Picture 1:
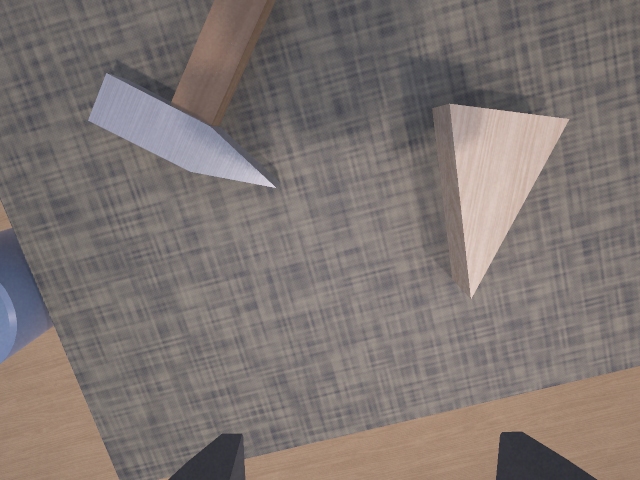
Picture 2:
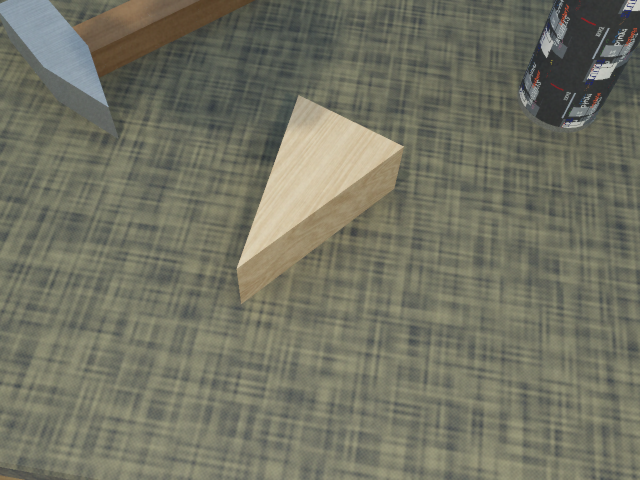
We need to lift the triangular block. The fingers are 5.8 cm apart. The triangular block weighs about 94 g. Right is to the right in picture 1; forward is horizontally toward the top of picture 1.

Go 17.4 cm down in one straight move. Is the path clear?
Yes.
